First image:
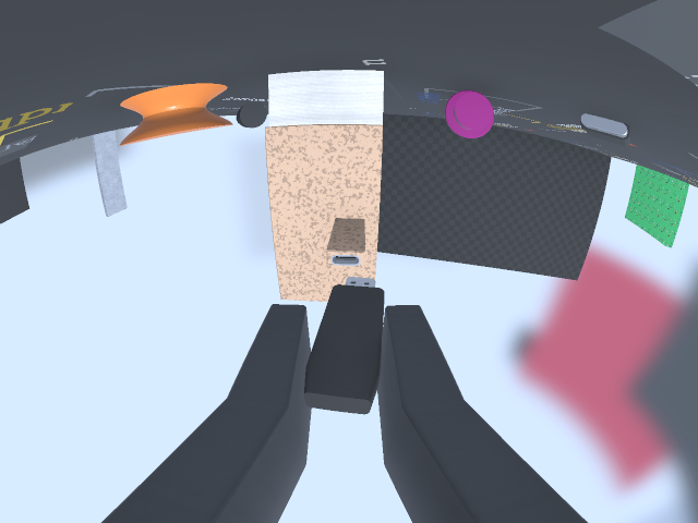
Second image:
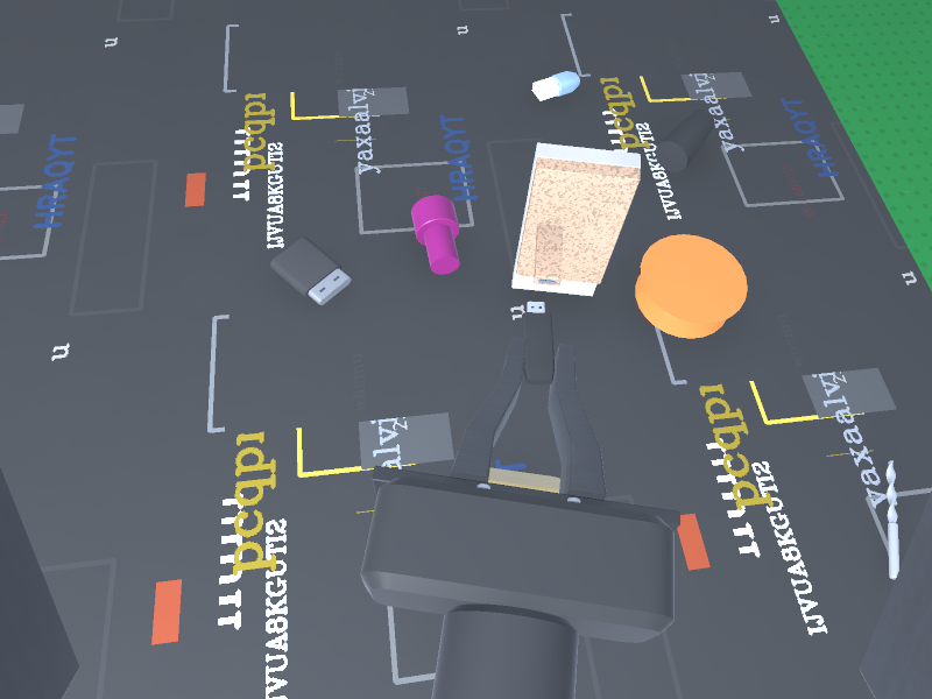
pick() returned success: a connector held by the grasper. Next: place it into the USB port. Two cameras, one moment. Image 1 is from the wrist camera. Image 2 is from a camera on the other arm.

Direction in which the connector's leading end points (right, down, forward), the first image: [0.13, -0.46, 0.88]
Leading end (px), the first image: [361, 280]
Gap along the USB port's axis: 12 mm
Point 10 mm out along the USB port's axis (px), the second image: [546, 299]

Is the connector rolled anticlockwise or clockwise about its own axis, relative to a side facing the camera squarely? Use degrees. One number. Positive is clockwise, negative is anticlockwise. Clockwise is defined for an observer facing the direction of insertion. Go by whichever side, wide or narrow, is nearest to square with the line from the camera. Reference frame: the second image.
+9

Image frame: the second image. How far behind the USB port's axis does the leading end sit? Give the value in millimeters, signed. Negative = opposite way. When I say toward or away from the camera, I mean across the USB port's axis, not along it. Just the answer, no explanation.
0

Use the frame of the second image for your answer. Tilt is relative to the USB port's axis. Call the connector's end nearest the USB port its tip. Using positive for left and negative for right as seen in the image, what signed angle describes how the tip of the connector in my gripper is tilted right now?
5°
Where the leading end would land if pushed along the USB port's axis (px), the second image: [536, 280]
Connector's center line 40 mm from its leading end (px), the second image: [539, 380]
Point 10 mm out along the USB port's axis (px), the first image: [343, 276]
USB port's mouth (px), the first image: [345, 260]
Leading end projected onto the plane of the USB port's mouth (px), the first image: [361, 260]
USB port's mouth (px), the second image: [547, 281]
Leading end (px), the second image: [535, 302]
